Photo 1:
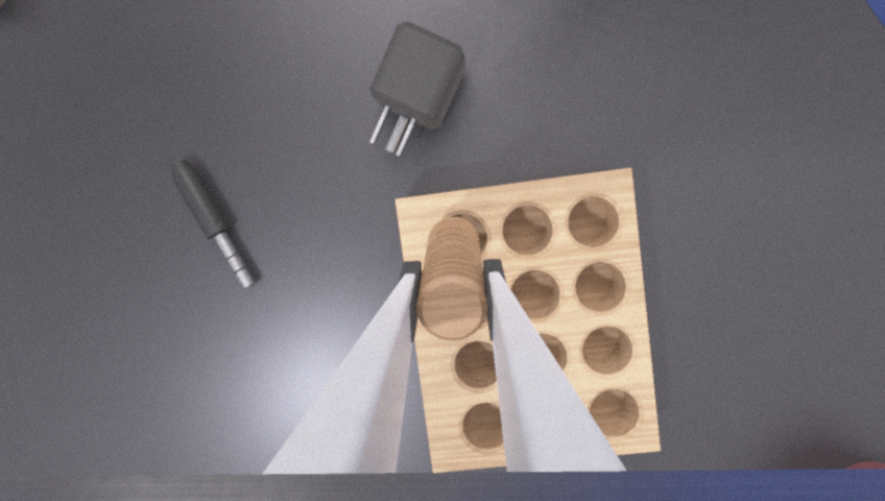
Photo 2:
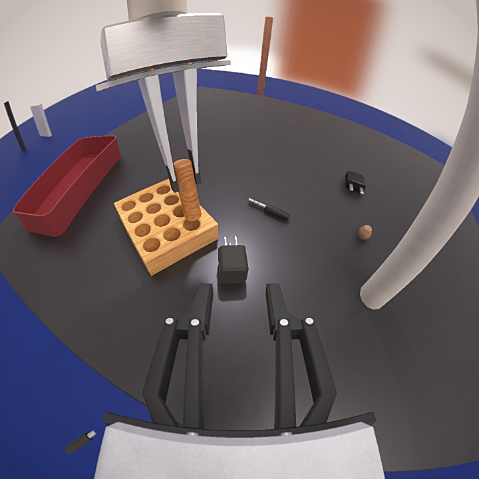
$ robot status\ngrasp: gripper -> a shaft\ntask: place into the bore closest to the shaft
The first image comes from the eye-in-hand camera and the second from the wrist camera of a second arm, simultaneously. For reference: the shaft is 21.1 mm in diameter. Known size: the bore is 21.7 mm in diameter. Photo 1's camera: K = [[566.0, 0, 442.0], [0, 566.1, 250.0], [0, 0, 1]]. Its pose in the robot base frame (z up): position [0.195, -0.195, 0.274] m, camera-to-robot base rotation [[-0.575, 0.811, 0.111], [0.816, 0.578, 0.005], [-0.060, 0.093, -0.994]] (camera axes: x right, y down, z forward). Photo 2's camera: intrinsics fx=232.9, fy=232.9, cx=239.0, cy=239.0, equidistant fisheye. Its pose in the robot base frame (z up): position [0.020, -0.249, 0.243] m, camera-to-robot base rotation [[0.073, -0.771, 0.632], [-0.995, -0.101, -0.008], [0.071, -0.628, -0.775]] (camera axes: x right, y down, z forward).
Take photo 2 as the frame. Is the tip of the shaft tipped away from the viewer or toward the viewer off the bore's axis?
Toward
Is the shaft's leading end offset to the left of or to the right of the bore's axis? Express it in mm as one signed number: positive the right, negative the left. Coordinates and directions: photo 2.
3
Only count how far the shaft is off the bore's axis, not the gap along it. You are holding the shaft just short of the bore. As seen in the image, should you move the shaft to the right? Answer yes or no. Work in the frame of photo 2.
No
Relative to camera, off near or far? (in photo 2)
Far
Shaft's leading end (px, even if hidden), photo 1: [453, 240]
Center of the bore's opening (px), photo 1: [462, 239]
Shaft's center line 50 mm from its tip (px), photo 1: [452, 282]
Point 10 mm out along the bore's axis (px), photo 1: [461, 240]
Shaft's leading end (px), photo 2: [193, 217]
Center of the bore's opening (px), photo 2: [191, 223]
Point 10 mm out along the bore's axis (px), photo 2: [190, 217]
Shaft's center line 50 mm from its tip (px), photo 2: [185, 180]
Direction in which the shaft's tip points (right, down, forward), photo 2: [0.07, 0.75, 0.66]
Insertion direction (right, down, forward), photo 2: [-0.07, 0.63, 0.77]
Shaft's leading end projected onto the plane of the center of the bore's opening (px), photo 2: [194, 222]
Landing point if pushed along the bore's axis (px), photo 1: [454, 238]
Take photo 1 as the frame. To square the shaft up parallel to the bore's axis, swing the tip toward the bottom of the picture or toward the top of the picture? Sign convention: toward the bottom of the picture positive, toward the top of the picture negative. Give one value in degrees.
12
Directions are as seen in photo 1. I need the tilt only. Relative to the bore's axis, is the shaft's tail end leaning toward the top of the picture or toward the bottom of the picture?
Down
